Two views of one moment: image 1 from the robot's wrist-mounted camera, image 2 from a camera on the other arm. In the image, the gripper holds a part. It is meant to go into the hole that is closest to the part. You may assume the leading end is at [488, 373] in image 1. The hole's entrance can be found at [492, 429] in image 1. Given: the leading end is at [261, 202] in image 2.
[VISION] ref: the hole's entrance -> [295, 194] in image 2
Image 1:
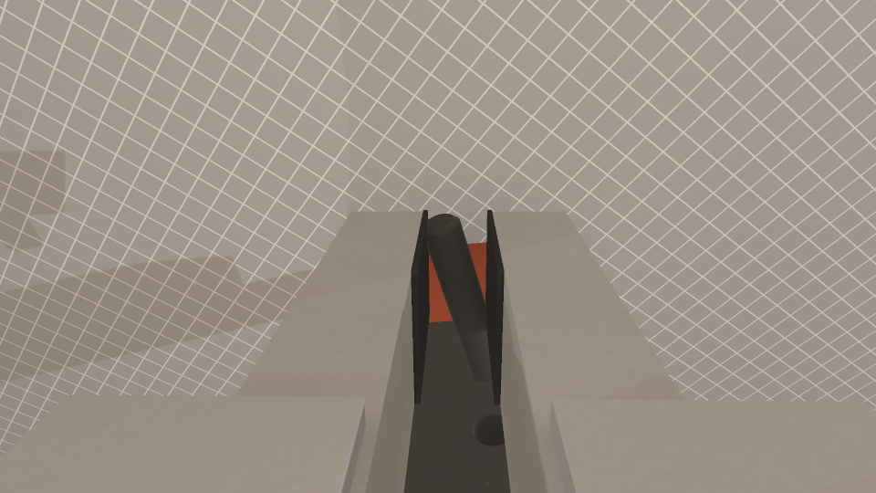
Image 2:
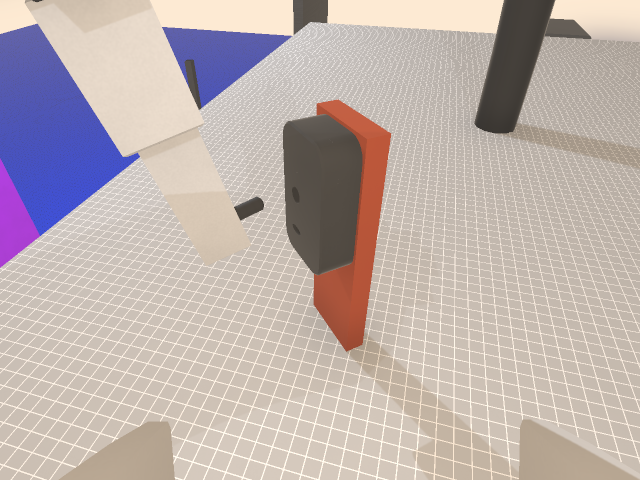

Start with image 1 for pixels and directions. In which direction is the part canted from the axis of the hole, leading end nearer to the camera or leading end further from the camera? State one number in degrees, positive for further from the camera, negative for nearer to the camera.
-4

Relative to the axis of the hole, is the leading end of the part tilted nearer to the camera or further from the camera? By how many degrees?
Nearer, 4°

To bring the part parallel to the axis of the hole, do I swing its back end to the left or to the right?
Right

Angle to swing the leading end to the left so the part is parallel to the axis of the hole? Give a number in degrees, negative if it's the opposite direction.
11

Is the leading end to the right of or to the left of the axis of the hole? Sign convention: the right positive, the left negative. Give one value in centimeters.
0.00

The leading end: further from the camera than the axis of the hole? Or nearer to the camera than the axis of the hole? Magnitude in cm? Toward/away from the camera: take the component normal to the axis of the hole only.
Nearer, 0.09 cm
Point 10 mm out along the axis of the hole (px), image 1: [490, 395]
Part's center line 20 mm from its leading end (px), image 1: [460, 286]
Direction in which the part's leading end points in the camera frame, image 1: [0.28, 0.84, 0.47]
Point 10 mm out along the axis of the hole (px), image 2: [275, 200]
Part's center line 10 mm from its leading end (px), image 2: [242, 211]
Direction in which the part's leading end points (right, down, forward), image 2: [0.79, -0.44, 0.42]
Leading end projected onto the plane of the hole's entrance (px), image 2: [295, 193]
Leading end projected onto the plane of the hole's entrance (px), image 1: [493, 432]

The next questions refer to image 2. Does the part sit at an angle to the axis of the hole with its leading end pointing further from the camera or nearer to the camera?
Further

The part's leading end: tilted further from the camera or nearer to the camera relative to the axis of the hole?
Further

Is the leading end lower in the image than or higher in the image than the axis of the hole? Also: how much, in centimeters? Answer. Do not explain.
Higher, 0.07 cm
